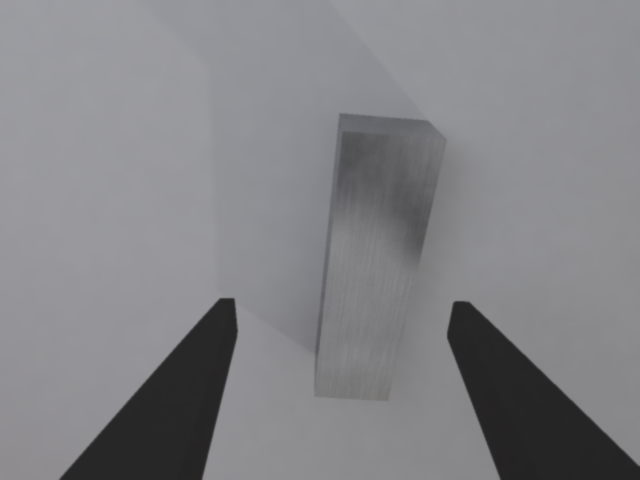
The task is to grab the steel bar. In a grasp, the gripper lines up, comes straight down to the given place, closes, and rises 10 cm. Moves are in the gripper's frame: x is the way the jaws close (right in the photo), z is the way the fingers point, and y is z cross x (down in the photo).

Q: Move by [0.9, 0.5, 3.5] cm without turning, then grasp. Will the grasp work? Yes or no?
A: Yes

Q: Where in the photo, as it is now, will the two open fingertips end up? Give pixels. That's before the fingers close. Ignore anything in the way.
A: [272, 273] and [447, 275]

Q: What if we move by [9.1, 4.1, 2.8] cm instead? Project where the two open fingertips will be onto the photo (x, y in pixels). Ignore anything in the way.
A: [451, 349] and [615, 351]

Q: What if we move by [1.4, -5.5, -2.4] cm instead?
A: [261, 200] and [570, 205]

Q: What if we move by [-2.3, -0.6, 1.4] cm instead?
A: [180, 276] and [381, 279]
